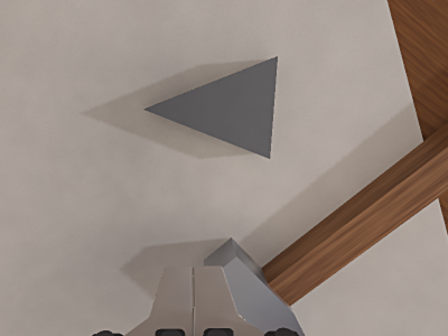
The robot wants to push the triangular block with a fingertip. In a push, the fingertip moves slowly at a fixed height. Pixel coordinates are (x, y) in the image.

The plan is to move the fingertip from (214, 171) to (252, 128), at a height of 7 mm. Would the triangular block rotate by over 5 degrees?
Yes.
